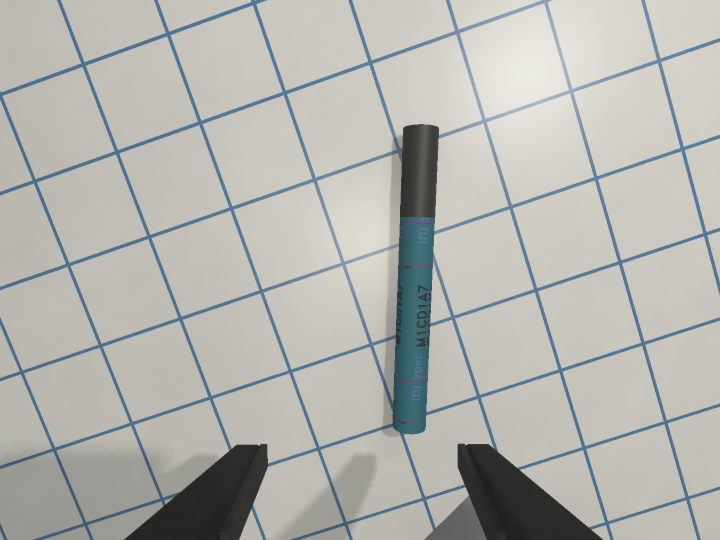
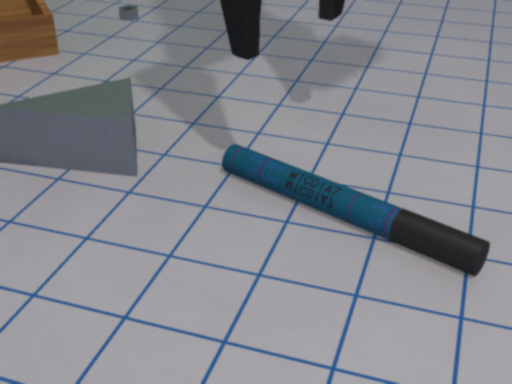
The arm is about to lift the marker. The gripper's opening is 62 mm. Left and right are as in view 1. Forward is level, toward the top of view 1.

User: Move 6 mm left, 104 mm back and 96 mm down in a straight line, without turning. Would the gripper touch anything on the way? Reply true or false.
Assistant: true
